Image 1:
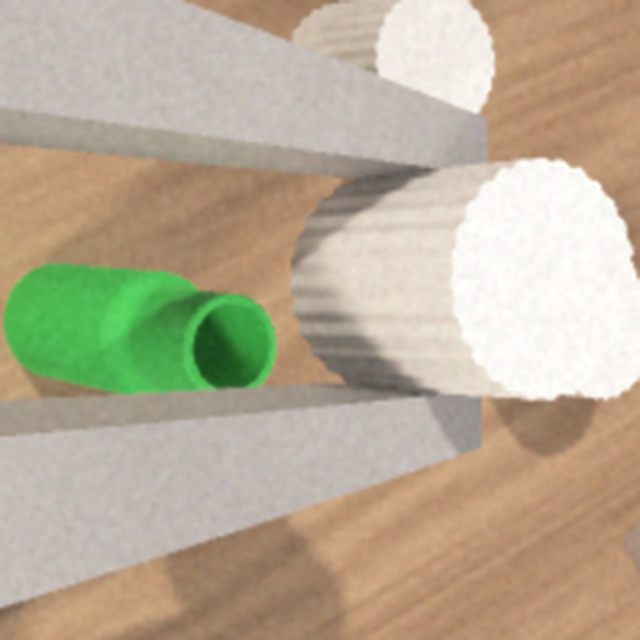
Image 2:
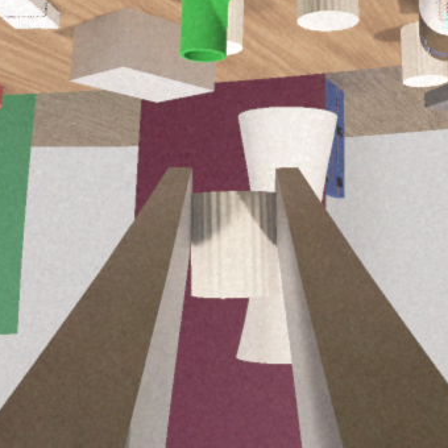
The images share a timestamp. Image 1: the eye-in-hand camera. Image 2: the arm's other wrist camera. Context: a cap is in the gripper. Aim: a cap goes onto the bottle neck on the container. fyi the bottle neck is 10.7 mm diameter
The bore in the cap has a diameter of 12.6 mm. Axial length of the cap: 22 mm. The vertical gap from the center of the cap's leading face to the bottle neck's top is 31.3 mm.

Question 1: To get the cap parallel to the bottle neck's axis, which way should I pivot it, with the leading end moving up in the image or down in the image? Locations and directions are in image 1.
up
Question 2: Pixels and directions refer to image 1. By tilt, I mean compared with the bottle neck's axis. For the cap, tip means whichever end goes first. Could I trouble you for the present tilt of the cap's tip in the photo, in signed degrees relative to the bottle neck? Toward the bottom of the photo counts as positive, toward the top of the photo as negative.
+3°
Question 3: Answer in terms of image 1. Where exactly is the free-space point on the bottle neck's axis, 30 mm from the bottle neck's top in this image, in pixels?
(400, 372)
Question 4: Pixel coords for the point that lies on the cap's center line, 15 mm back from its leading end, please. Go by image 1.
(491, 280)
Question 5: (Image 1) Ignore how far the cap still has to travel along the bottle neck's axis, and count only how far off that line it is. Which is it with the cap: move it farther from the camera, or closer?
Move it farther from the camera, 4.0 mm.
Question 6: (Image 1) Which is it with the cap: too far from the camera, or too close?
Too close to the camera, 4.0 mm.
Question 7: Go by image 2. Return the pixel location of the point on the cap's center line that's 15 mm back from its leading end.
(234, 264)
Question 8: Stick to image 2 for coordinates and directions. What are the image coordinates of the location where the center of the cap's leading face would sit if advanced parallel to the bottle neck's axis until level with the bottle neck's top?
(237, 53)
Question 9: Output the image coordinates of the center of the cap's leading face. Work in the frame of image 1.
(379, 282)
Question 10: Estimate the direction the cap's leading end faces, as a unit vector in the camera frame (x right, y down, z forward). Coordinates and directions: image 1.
[-0.58, 0.04, 0.81]
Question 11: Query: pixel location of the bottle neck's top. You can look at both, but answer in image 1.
(231, 347)
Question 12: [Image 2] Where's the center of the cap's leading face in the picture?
(233, 194)
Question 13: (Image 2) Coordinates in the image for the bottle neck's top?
(202, 56)
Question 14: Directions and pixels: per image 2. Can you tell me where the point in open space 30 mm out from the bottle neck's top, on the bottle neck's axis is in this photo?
(197, 188)
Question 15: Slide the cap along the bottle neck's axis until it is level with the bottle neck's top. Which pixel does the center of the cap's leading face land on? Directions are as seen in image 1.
(204, 269)
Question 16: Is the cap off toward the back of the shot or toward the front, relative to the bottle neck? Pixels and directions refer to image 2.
Toward the front
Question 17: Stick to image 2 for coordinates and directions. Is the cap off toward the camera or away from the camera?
toward the camera
